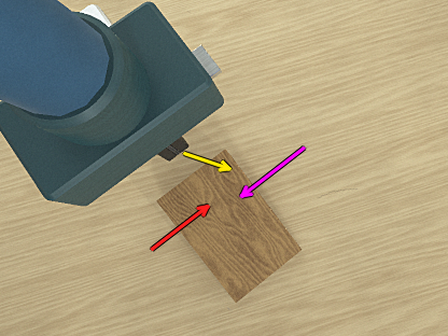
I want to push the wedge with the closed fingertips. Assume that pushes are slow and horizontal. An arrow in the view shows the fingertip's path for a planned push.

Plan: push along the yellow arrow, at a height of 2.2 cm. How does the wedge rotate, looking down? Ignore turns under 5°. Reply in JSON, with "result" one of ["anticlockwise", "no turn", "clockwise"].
{"result": "clockwise"}
